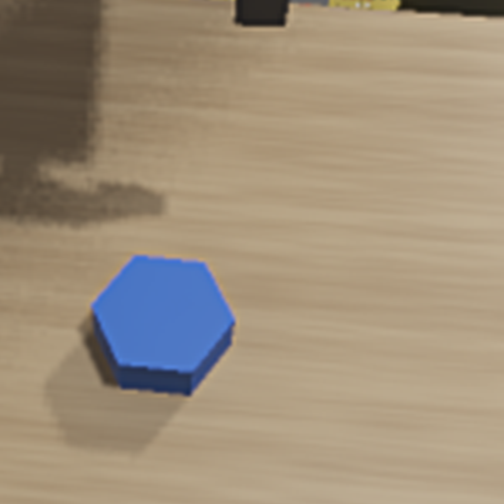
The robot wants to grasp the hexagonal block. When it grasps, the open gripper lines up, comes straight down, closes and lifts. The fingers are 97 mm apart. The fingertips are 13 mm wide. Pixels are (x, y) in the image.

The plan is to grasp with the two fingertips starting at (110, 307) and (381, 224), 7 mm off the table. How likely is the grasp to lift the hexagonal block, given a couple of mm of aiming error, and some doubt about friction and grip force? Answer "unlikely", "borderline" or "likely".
unlikely
